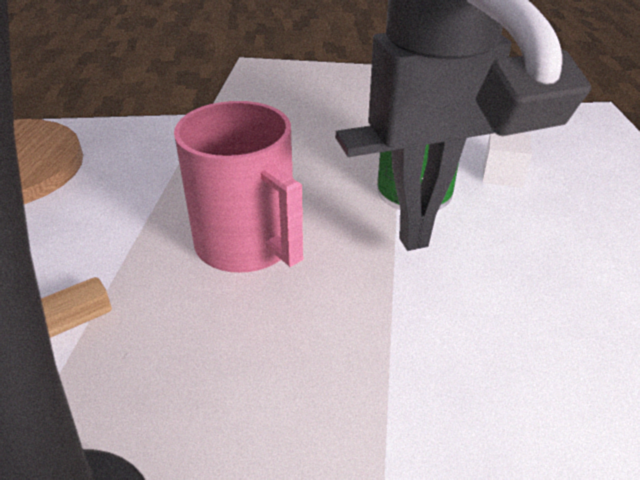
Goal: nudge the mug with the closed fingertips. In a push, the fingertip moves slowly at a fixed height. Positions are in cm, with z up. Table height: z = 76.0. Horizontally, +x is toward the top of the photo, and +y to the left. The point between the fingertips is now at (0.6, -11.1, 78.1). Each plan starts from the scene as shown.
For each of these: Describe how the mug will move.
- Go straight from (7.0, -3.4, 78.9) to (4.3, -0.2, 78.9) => It slides along with almost no turn.
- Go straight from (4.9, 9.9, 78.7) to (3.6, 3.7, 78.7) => It slides along with almost no turn.
